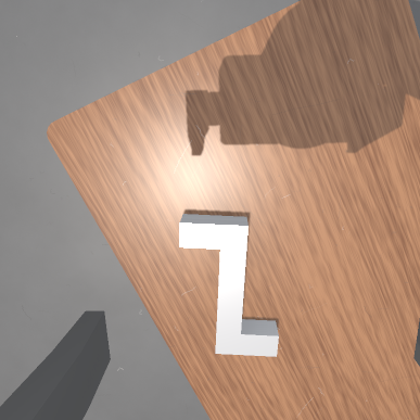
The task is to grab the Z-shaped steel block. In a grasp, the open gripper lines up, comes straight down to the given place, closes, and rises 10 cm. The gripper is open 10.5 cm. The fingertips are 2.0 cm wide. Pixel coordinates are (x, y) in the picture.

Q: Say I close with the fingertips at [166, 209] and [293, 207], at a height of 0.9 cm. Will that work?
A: No
